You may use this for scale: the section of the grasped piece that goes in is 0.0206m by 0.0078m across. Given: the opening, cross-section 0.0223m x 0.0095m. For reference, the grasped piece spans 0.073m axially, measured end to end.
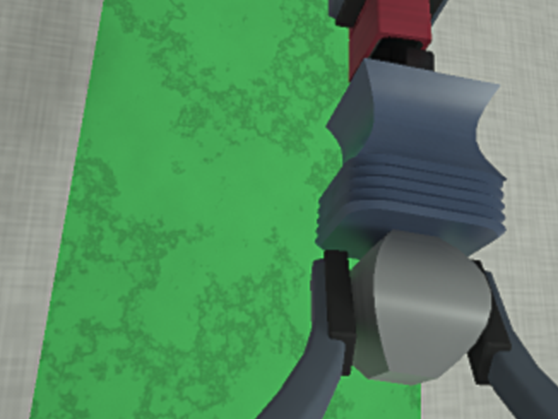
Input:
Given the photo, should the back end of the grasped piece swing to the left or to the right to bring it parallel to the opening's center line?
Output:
Right
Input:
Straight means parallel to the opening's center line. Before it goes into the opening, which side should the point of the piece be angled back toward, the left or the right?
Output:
It should be angled back toward the left.
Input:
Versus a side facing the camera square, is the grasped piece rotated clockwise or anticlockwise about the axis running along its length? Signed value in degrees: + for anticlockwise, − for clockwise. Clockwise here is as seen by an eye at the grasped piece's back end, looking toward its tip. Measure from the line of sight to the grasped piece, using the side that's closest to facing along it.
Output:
-19
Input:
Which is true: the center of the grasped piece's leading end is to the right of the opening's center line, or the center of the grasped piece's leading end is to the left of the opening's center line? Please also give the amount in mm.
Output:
5 mm right
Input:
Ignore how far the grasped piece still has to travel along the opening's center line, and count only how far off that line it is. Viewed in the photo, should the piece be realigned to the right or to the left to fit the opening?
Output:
Left
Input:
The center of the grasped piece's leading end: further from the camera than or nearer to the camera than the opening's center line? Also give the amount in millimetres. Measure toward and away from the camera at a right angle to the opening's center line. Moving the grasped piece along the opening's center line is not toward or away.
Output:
2 mm further
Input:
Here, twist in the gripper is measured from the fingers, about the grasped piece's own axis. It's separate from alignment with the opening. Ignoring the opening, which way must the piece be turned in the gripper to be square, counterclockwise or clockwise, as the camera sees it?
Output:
It must be turned counterclockwise in the gripper.
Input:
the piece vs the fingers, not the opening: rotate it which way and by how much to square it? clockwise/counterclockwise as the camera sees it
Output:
counterclockwise, 8°
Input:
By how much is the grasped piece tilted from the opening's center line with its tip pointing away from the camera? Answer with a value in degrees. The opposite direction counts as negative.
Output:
1
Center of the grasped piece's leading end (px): (406, 67)
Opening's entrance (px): (388, 62)
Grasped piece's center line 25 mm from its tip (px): (405, 157)
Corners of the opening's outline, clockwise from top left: (384, 37), (421, 42), (391, 84), (357, 80)
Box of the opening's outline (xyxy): [357, 37, 421, 84]
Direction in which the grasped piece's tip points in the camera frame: [0.11, -0.84, 0.53]
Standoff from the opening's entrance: 0 mm
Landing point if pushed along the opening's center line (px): (406, 66)
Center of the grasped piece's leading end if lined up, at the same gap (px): (388, 64)
